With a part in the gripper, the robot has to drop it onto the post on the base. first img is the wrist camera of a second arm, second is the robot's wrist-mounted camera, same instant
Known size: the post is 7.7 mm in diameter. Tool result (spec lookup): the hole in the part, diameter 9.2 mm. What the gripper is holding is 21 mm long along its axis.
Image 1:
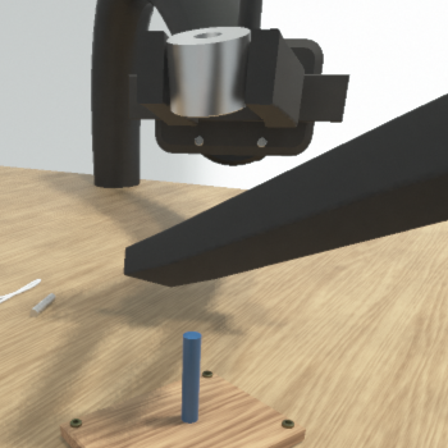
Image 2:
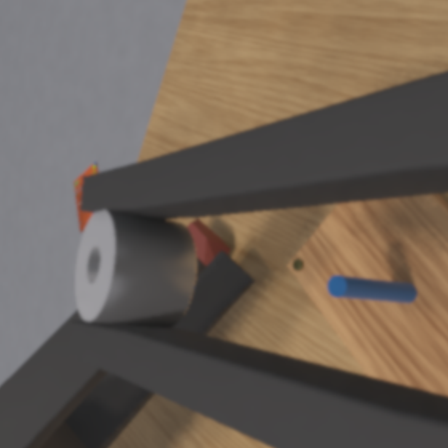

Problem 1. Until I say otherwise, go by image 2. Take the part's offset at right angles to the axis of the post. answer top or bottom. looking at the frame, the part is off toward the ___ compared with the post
bottom

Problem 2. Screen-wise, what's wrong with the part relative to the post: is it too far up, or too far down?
It's too far down on the screen.

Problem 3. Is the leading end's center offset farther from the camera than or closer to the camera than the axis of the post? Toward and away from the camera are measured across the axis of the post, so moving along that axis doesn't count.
closer

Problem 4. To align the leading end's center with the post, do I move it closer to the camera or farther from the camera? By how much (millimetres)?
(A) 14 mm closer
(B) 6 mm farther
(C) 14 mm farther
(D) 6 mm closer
C

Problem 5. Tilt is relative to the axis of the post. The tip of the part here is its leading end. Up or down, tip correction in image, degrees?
Up 2°

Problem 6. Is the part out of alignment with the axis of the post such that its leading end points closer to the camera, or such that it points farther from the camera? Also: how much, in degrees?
closer, 12°

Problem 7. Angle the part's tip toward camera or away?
away
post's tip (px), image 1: (192, 335)
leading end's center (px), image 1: (209, 105)
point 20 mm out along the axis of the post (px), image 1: (193, 288)
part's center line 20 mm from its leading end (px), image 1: (207, 37)
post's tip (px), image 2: (336, 286)
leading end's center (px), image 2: (170, 275)
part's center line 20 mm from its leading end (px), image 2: (96, 265)
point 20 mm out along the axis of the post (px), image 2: (296, 282)
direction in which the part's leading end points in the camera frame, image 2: [0.93, 0.13, 0.35]
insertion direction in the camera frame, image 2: [0.83, 0.09, 0.55]
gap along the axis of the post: 82 mm
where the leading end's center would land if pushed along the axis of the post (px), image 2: (371, 294)
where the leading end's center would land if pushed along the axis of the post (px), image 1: (200, 322)

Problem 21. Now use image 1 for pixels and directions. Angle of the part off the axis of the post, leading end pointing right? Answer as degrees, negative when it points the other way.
+4
